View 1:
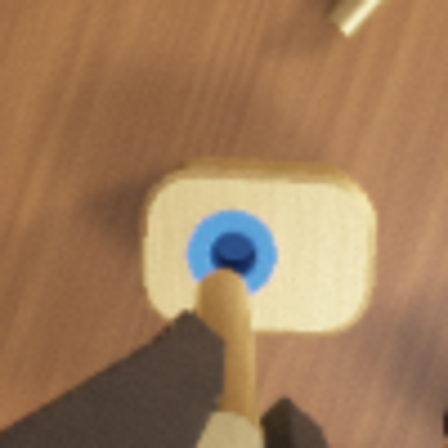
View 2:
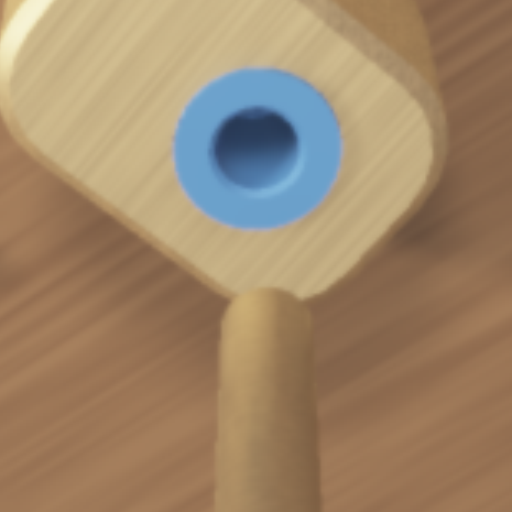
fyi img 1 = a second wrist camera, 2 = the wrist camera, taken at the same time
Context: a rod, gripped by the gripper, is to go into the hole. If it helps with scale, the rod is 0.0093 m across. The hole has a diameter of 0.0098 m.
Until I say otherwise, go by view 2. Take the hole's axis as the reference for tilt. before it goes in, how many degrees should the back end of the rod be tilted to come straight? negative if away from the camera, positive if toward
-3°

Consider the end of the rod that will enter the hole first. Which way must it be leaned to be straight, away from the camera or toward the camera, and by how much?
Toward the camera, 3°
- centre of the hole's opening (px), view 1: (231, 255)
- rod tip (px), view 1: (221, 295)
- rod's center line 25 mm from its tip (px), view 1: (221, 332)
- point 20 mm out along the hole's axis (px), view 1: (227, 272)
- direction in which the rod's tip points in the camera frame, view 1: [0.00, -0.13, 0.99]
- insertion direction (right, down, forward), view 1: [0.05, -0.10, 0.99]
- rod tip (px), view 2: (267, 329)
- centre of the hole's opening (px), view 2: (257, 152)
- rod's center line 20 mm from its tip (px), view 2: (267, 426)
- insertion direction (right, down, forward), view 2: [0.02, -0.63, 0.77]
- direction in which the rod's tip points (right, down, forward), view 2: [0.04, -0.60, 0.80]
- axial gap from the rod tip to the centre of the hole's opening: 41 mm
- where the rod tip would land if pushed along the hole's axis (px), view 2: (257, 153)
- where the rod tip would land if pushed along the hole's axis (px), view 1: (231, 255)
